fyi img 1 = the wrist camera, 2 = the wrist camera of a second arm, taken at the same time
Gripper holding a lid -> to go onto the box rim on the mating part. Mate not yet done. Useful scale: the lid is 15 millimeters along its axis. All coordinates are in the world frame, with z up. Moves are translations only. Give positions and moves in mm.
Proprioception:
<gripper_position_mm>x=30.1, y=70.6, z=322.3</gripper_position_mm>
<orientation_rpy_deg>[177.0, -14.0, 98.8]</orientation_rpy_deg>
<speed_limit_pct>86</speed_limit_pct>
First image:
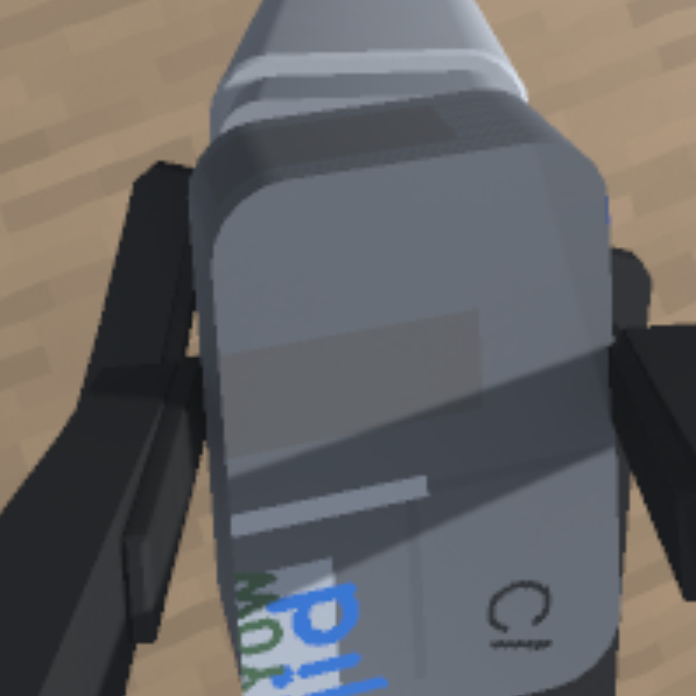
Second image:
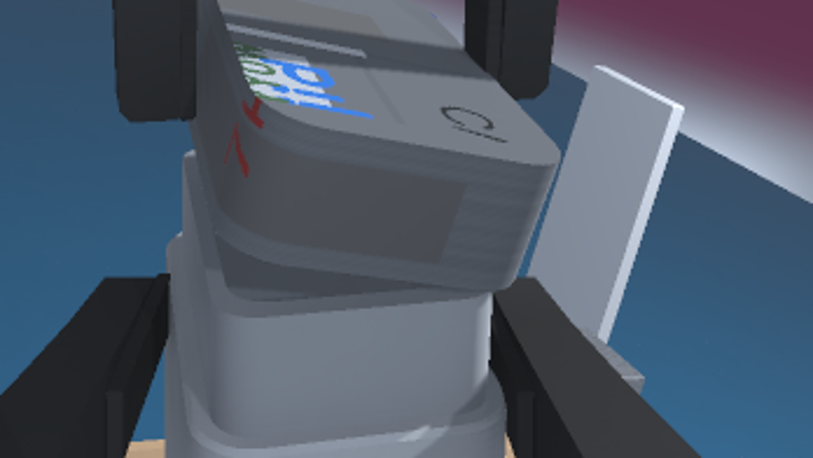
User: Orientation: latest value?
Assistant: [177.0, -14.0, 98.8]
